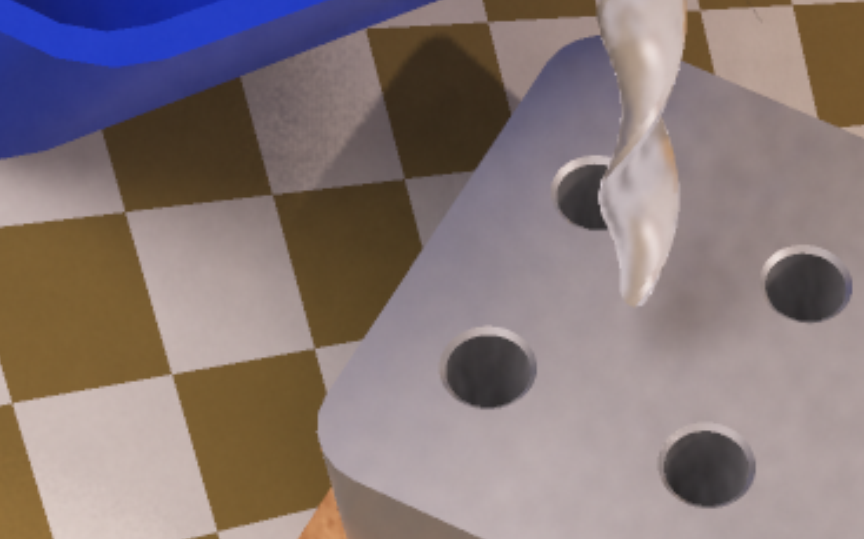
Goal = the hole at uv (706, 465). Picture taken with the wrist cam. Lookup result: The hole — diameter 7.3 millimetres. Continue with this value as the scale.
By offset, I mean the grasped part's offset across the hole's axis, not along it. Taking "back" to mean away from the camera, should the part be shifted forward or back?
forward

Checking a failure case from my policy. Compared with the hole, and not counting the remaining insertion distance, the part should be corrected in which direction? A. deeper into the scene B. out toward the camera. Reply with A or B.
B

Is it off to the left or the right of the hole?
left

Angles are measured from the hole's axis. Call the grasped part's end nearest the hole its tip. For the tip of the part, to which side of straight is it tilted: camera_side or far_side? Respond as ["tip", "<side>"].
["tip", "camera_side"]

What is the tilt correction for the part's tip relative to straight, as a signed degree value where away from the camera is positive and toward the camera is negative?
+13.0°

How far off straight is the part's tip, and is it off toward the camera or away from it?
13.0°, toward the camera
